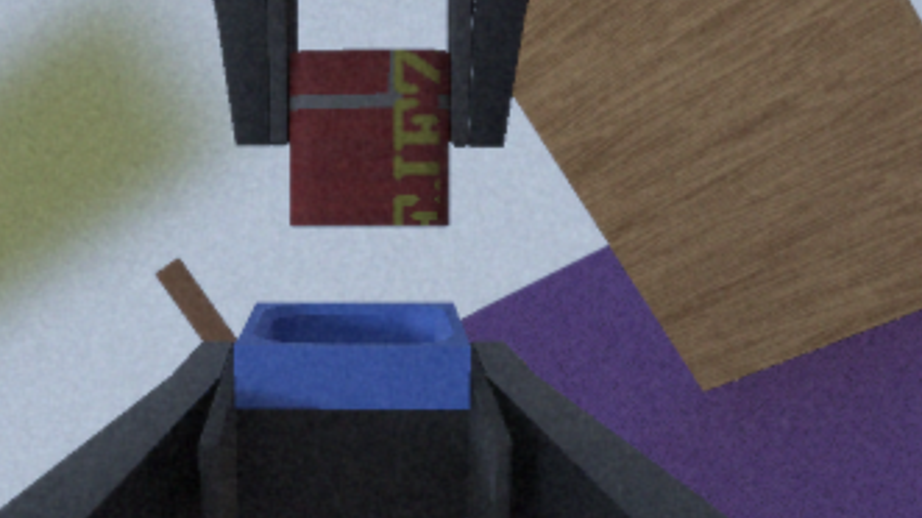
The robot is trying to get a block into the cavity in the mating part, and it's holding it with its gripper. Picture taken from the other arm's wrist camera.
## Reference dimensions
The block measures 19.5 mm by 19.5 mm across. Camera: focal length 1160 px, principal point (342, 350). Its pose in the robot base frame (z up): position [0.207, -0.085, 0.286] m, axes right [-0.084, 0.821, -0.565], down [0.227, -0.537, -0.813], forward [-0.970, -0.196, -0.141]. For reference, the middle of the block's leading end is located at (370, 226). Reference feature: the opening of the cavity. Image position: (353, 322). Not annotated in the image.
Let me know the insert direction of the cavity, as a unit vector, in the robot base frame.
[0.00, -0.57, -0.82]
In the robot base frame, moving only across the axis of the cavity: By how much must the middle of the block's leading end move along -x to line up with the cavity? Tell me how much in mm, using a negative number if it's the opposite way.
-2.7
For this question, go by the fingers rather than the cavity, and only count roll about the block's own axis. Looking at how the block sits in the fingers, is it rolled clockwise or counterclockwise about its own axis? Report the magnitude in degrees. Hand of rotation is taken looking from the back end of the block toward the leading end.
0°
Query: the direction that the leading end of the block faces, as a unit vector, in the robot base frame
[0.13, -0.55, -0.82]
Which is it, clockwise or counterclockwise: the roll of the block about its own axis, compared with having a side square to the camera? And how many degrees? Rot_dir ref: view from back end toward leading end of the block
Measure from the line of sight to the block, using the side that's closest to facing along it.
clockwise, 1°
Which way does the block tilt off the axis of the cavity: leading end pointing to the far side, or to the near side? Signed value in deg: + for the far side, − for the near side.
-8
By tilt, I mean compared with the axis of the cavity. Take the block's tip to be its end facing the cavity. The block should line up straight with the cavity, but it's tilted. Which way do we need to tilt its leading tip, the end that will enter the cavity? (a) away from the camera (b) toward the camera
a
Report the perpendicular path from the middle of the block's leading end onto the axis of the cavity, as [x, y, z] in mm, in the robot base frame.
[2.7, -1.6, 1.1]
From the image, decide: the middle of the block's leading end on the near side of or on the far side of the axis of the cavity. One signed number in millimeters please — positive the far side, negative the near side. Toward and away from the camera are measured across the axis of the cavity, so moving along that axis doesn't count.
+2.5
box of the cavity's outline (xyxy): [260, 305, 445, 341]
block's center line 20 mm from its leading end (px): (370, 66)
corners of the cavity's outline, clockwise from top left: (274, 305), (435, 306), (445, 341), (260, 340)
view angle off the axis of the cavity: 78°
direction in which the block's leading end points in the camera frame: [0.00, 1.00, 0.10]
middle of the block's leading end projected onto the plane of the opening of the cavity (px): (369, 318)
